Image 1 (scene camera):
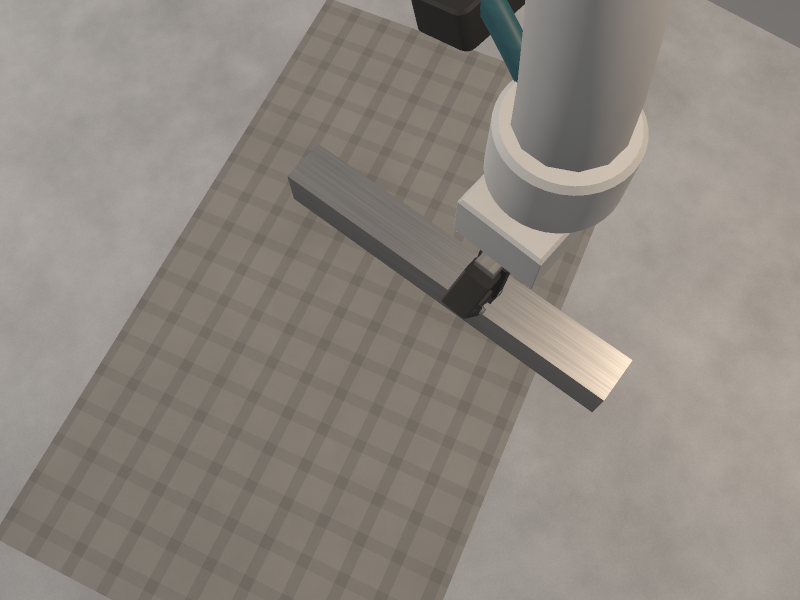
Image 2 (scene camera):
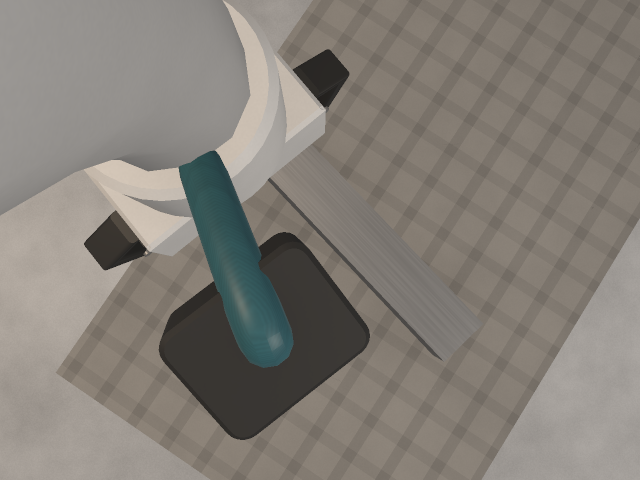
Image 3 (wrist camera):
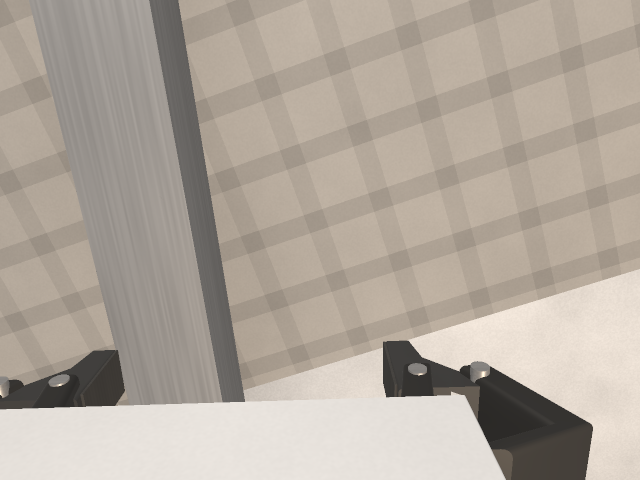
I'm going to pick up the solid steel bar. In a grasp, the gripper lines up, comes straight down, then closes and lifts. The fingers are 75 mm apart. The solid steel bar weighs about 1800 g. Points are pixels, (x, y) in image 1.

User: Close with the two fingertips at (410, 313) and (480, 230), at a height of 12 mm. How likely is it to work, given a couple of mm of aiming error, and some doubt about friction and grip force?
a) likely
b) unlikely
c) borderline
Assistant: c
